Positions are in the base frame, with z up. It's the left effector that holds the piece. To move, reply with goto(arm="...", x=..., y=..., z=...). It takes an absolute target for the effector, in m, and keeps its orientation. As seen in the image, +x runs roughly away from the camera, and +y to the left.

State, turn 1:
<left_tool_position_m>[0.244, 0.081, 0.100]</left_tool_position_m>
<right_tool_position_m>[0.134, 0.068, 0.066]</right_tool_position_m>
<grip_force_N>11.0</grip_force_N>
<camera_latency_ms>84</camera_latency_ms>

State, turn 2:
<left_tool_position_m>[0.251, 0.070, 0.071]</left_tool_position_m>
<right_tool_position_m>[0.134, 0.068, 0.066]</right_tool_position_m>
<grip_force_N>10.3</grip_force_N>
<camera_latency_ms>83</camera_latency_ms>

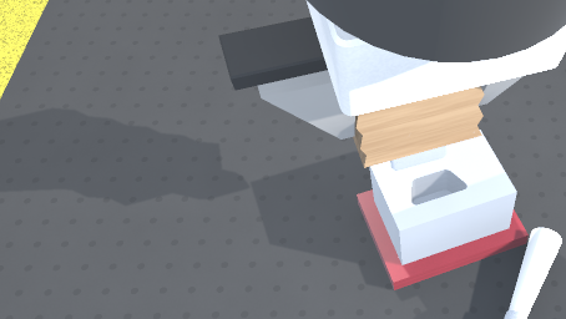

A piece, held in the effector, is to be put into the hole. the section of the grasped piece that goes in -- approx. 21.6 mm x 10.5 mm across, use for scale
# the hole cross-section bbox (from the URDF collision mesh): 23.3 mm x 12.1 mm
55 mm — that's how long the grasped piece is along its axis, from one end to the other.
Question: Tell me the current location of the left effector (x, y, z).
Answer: [0.251, 0.070, 0.071]
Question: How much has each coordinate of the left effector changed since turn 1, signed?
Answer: [0.007, -0.011, -0.029]
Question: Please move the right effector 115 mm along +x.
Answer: goto(arm="right", x=0.249, y=0.068, z=0.066)
